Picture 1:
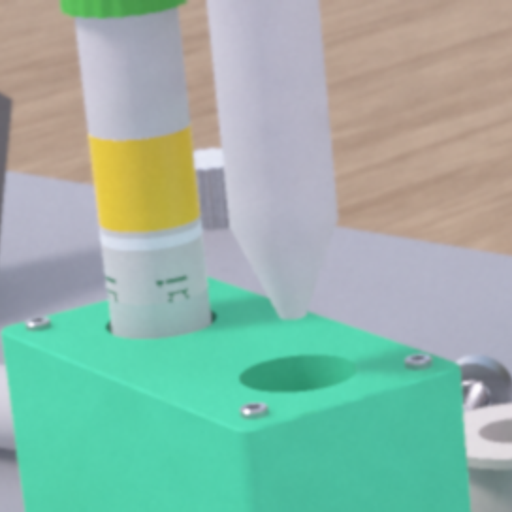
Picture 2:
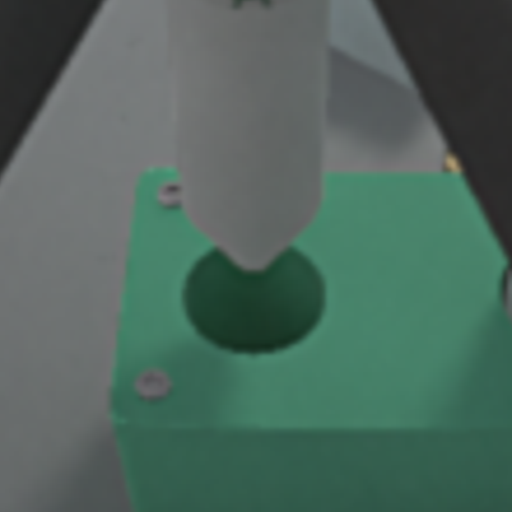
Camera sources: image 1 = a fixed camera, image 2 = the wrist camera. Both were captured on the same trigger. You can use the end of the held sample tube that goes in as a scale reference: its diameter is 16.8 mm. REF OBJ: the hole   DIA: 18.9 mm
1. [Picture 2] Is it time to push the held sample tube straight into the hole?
Yes. It's lined up and straight, so slide it straight in.
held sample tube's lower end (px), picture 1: (292,315)
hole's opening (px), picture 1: (298,373)
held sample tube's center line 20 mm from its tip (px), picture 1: (281,191)
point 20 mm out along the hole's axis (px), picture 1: (286,251)
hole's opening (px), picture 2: (254,295)
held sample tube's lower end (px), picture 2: (253,257)
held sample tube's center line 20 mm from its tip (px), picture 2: (250,166)
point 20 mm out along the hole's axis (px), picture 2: (252,212)
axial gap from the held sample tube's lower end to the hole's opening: 10 mm
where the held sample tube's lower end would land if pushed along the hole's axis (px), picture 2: (254,295)
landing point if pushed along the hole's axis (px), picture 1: (298,373)

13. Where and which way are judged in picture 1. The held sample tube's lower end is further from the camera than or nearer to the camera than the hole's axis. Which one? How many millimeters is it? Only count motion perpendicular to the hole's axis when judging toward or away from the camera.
0 mm

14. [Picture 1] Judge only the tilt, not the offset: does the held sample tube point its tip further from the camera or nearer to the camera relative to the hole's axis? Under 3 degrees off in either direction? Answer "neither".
neither
